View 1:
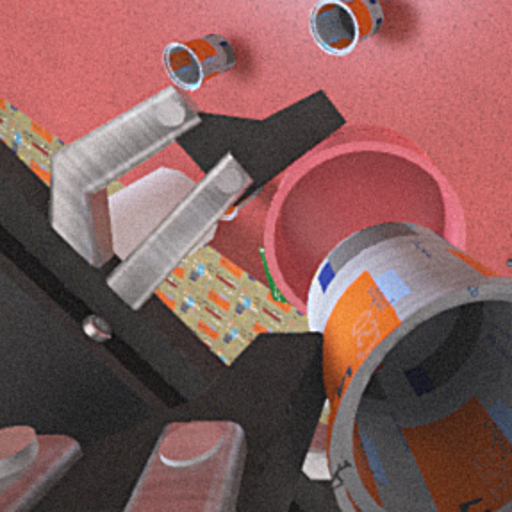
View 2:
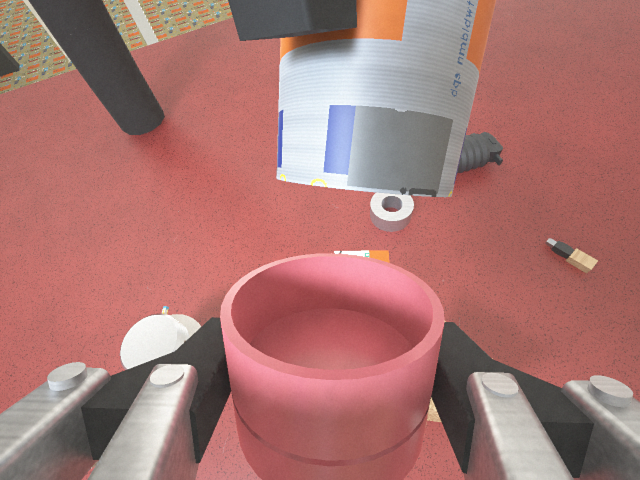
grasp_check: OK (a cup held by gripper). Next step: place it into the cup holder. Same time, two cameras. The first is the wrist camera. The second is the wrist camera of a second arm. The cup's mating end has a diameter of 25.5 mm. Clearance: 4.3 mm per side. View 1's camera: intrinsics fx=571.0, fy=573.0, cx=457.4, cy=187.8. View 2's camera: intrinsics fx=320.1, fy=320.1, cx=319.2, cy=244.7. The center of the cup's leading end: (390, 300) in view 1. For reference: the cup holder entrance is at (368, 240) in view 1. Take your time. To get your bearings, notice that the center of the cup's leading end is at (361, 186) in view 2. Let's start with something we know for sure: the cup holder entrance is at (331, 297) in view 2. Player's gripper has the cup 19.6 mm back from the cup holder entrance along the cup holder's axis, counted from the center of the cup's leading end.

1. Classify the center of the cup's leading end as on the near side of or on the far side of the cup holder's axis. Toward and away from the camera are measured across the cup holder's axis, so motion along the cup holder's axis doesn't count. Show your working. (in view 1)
View 1: leading end at (390, 300), cup holder at (368, 240)
View 2: leading end at (361, 186), cup holder at (331, 297)
Let g be the gap along the axis, d the offset away from view 1's camera, and s the offset to the right in view 1
s ≈ 2.0 mm
In view 1 it looks 9.8 mm out along the axis: 0.31 g + 0.95 d - 0.03 s = 9.8
In view 2 it looks 16.6 mm out along the axis: 0.85 g - 0.25 d + 0.47 s = 16.6
Solving: g = 19.6 mm, d = 4.0 mm
Answer: far side
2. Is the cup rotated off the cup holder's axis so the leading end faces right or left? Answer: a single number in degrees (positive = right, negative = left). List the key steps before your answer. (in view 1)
Leading end at (390, 300)
30 mm back along its center line: (464, 402)
If it were straight, that would be at (413, 416)
The difference has a component of 52.9 px right
At about 9.29 px/mm, that's 52.9 / 9.29 = 5.7 mm
Its back end leans asin(5.7 / 30) = 11° that way, so its leading end points left
Answer: -11
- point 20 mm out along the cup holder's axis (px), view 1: (374, 281)
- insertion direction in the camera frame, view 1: [-0.19, -0.22, 0.96]
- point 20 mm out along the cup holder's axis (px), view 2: (332, 183)
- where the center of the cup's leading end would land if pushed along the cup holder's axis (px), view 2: (356, 297)
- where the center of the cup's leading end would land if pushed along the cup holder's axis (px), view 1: (382, 258)
